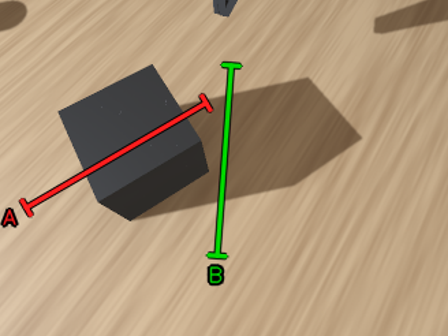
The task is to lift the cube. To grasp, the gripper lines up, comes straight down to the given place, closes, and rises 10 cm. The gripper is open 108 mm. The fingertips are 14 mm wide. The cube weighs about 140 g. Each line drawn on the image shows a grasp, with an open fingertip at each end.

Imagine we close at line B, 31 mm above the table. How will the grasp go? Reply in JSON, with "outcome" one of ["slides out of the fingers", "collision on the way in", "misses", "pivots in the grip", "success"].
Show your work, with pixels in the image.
Open fingertips: [217, 255] and [231, 65]
Way in: clear.
Between the pads: nothing. They close 4 mm to the side of it.
Answer: {"outcome": "misses"}
